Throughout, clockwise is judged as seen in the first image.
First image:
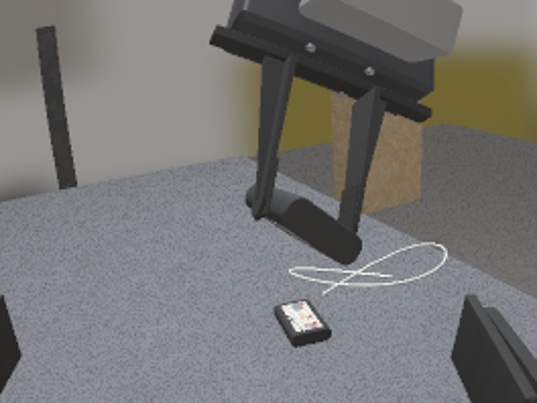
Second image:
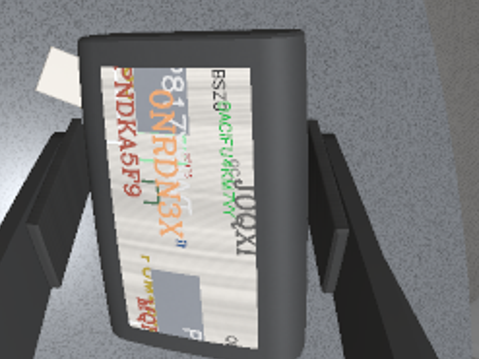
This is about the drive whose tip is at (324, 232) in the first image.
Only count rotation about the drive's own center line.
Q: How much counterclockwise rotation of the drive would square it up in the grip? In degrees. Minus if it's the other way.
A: +17
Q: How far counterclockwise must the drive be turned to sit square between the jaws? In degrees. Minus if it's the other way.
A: +17
